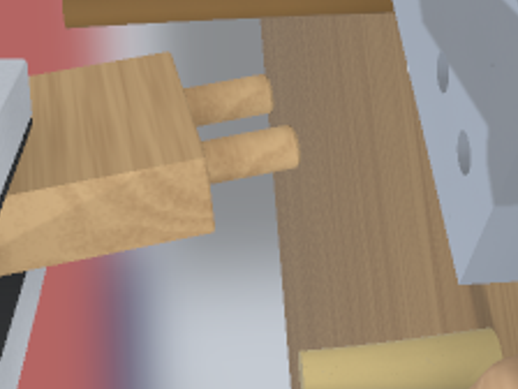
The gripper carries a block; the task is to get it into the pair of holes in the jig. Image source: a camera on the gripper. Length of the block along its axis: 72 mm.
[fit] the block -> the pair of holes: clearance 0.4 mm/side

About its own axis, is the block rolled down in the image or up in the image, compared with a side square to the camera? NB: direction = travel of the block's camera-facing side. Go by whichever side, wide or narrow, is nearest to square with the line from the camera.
down
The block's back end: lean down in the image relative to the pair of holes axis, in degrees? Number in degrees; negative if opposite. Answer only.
+8
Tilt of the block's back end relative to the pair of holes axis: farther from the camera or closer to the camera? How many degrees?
closer, 5°
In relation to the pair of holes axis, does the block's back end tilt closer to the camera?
yes
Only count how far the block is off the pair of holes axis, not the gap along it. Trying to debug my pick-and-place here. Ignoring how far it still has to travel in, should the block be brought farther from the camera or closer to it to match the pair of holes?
Farther
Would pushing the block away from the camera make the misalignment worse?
No
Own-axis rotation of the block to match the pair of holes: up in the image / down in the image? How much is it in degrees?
down, 22°
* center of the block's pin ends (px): (282, 117)
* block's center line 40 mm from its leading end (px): (43, 163)
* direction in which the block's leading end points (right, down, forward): [0.97, -0.18, 0.13]
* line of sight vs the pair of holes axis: 74°
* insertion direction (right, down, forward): [1.00, -0.05, 0.05]
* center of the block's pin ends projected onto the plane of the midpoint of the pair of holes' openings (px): (459, 108)
